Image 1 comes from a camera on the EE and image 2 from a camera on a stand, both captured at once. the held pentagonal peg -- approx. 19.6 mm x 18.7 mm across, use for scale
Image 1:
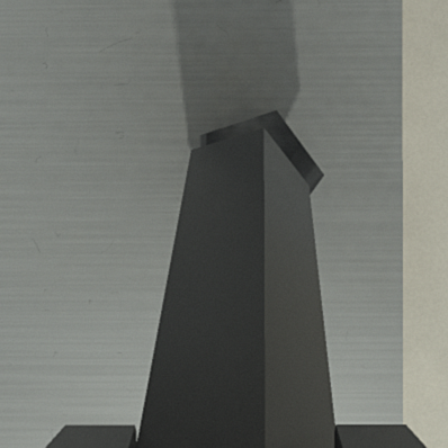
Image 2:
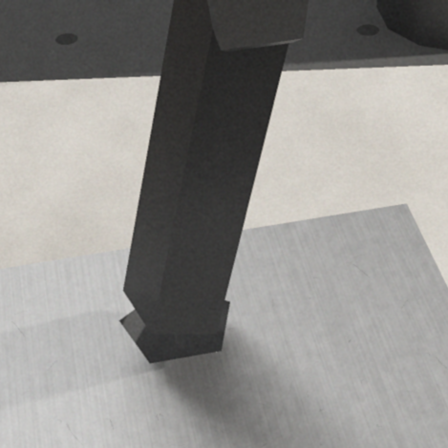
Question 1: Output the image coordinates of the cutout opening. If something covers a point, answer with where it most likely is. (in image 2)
(177, 323)
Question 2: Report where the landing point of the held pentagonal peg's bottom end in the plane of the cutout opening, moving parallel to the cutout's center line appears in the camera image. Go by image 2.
(180, 330)
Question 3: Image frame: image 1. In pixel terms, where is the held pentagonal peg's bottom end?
(244, 185)
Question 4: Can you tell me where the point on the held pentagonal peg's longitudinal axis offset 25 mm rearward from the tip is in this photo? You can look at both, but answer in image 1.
(240, 266)
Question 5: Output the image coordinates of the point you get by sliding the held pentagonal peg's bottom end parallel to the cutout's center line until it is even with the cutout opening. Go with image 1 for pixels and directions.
(243, 176)
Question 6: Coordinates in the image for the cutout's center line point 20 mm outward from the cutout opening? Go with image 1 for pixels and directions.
(259, 202)
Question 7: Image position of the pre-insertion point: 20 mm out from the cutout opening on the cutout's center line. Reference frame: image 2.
(169, 244)
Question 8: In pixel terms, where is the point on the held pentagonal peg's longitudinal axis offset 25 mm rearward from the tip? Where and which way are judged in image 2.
(199, 198)
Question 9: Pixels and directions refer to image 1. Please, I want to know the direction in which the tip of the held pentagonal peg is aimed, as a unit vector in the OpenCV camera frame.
[0.05, -0.26, 0.96]
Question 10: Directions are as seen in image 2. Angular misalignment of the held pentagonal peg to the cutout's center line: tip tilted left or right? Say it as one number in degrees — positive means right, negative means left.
-13
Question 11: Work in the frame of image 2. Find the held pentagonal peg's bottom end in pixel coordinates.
(177, 302)
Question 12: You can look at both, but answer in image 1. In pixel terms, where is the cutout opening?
(255, 175)
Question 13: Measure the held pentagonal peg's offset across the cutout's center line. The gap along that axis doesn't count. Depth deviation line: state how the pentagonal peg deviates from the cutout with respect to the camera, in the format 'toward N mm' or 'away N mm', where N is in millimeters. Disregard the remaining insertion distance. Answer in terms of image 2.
toward 2 mm
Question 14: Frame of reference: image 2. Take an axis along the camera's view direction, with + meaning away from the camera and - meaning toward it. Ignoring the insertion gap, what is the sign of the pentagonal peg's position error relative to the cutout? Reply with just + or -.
-
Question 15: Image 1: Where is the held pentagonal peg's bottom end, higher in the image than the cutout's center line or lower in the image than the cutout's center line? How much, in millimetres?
0 mm
